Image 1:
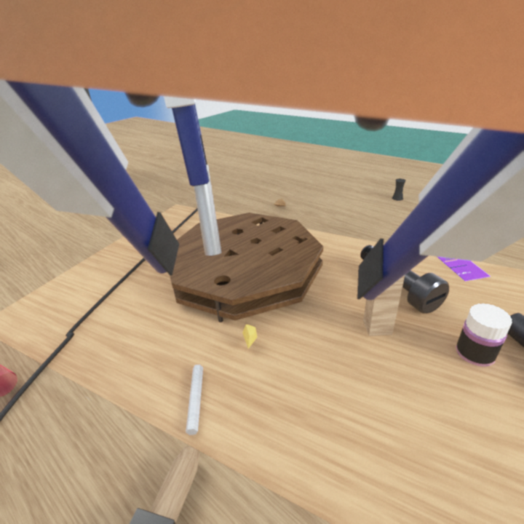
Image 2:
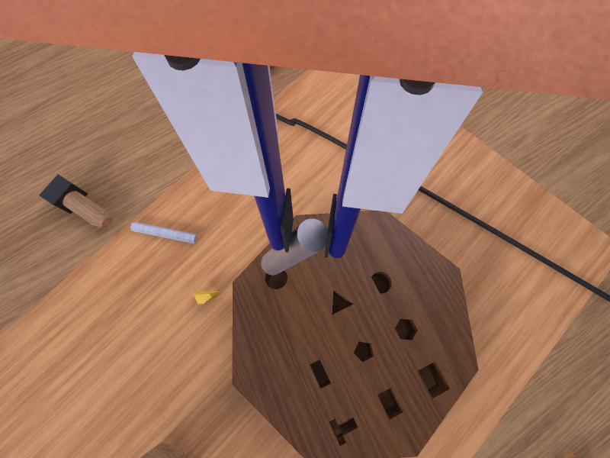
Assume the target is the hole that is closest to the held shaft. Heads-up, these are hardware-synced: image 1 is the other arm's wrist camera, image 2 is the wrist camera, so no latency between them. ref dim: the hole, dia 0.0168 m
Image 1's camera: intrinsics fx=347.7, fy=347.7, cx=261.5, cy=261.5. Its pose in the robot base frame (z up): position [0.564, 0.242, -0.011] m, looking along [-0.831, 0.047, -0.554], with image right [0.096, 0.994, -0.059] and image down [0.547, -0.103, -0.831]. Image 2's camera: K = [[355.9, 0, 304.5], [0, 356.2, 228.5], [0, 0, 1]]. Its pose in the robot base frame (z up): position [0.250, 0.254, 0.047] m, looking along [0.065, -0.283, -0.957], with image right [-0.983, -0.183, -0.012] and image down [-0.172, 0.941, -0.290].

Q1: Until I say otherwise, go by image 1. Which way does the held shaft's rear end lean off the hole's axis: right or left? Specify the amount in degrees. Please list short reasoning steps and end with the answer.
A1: Tip at [213, 253]
50 mm back along its center line: [204, 200]
If it were straight, that would be at [205, 204]
The difference has a component of 0.0 px left
At about 1.14 px/mm, that's 0.0 / 1.14 = 0.0 mm
Its rear end leans asin(0.0 / 50) = 0° that way
Final answer: 0°

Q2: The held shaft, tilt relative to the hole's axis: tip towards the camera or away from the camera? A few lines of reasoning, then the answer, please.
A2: If it were straight, the held shaft would be seen about 59° from end-on
It's seen about 78° from end-on
Its rear end leans 78 - 59 = 19° away from the camera, so its tip points towards the camera
Final answer: Towards

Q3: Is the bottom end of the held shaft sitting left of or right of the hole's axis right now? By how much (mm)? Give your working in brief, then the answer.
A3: Tip at [213, 253], hole at [222, 280]
Gap along the axis ≈ 32.7 mm
Pushed straight in, it lands at [217, 281]
Its miss has a component of 4.5 px left
Scale that way ≈ 1.01 px/mm
Offset = 4.5 / 1.01 = 4.5 mm
Final answer: Left, 4.5 mm
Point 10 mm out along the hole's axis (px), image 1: [221, 272]
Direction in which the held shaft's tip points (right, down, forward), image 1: [0.12, 0.96, 0.25]
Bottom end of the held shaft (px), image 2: [272, 263]
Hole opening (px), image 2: [276, 277]
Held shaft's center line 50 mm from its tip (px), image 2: [294, 248]
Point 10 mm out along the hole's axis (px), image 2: [274, 275]
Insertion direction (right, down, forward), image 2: [0.01, 0.29, 0.96]
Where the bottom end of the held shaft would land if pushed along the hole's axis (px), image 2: [277, 272]

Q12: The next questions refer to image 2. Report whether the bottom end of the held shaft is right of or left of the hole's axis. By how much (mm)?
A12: Right, 0.5 mm

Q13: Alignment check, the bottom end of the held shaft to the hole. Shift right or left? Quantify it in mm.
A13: Left, 0.5 mm
